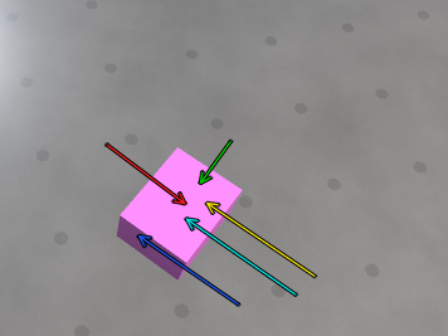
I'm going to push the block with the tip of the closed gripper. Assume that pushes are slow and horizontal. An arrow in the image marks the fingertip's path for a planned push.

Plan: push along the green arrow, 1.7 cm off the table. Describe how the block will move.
It slides along with almost no turn.

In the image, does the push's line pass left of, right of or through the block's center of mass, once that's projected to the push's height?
Through it

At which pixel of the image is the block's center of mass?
[177, 213]

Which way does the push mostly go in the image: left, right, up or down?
down

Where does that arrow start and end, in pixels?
From [230, 141] to [200, 182]
